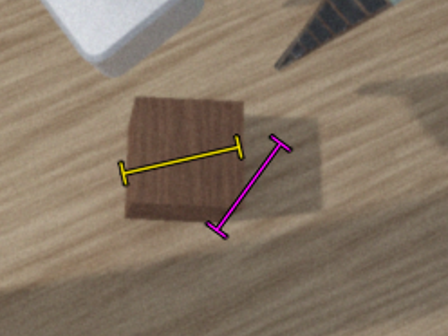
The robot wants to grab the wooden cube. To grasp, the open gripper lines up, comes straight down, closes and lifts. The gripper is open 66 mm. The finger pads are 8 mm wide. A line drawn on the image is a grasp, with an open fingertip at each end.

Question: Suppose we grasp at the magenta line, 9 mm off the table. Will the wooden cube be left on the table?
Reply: Yes
